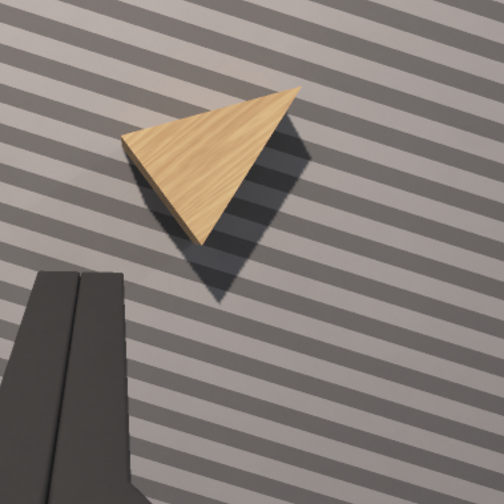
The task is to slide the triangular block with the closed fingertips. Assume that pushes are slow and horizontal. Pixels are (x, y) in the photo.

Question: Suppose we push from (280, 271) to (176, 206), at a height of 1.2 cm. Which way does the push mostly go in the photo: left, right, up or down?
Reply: left

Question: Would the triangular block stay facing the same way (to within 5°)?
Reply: No.
